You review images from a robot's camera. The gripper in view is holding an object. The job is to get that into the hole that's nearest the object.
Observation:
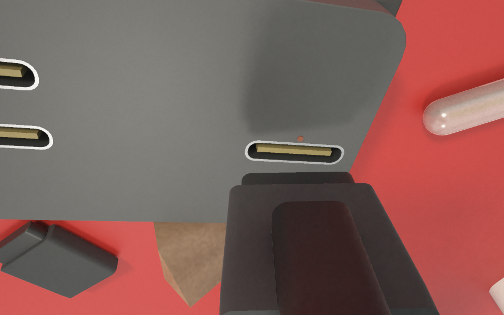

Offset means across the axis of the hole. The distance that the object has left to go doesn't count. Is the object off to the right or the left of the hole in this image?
The left
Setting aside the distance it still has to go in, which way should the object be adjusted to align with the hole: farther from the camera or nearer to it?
Farther
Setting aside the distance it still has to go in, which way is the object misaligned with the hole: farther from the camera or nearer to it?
Nearer
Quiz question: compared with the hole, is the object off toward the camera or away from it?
Toward it
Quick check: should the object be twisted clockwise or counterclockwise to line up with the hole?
clockwise
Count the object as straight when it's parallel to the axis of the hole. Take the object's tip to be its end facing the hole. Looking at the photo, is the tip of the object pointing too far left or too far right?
It's pointing too far right.
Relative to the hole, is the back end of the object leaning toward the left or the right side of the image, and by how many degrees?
Toward the left side, 2 degrees
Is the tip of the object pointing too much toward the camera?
No
